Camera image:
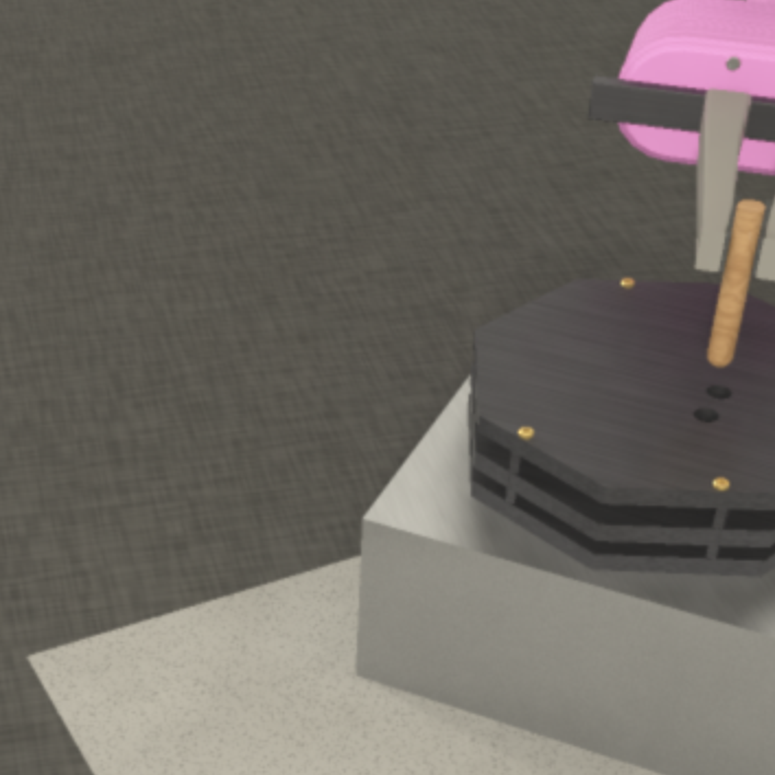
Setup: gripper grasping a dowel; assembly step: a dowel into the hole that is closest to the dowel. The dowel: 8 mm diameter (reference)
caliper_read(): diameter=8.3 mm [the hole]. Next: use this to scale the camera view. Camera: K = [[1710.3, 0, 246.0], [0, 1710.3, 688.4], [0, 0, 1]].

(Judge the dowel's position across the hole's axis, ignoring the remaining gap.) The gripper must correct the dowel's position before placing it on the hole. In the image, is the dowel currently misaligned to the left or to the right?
To the left
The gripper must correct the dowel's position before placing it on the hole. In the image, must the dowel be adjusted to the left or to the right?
To the right
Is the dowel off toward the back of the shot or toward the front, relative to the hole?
Toward the front
